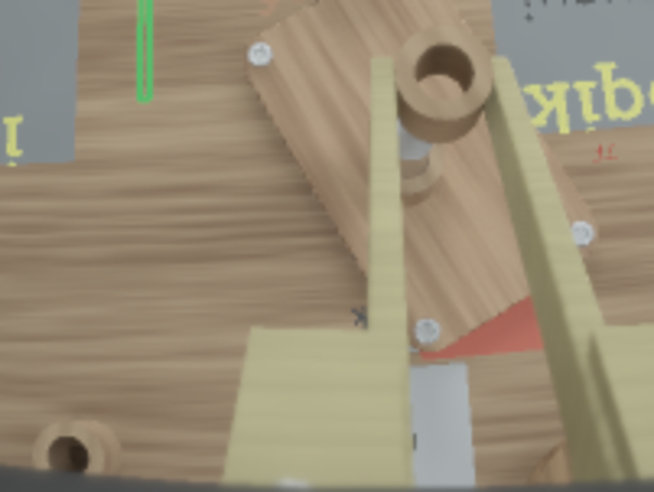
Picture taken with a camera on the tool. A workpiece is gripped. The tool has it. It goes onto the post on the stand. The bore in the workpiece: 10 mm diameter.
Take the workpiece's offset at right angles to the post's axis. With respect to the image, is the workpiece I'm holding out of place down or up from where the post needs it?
up
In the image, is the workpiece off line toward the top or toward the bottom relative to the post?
Toward the top
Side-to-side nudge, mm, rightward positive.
-4 mm
